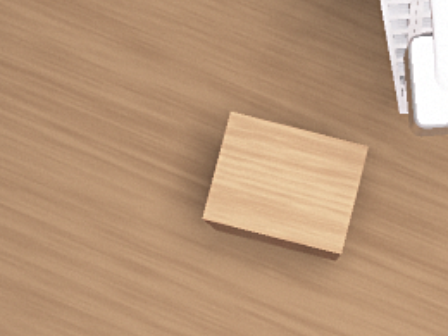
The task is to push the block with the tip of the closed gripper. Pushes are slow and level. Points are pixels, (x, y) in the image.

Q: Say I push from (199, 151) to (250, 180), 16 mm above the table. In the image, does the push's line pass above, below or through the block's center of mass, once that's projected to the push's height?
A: Through it

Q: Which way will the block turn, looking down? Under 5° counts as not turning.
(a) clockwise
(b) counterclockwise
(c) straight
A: c
